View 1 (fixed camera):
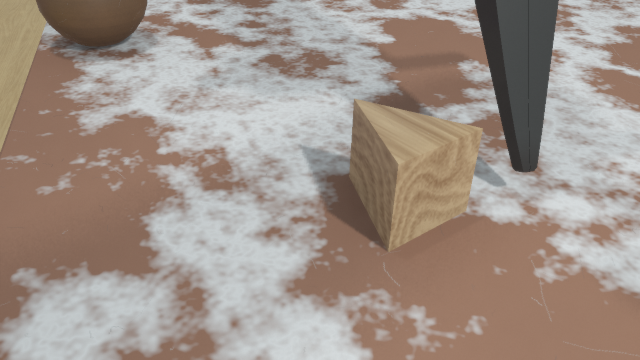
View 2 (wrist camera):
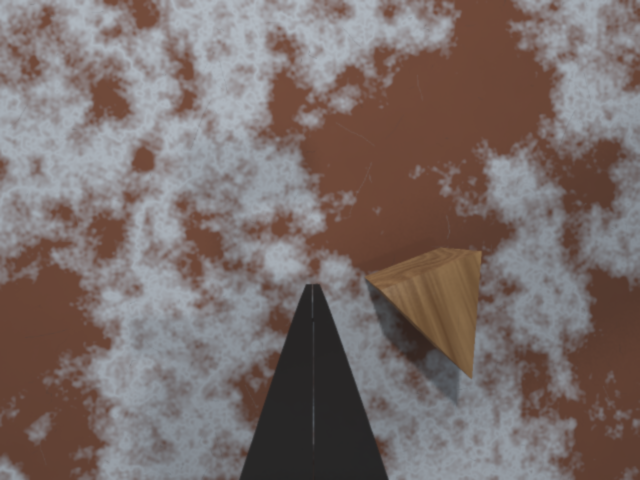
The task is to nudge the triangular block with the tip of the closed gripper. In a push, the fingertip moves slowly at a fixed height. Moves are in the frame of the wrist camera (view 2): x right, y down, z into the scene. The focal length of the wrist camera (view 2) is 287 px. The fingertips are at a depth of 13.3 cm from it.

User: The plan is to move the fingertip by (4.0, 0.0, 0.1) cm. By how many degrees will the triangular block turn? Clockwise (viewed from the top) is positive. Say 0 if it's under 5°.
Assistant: 18
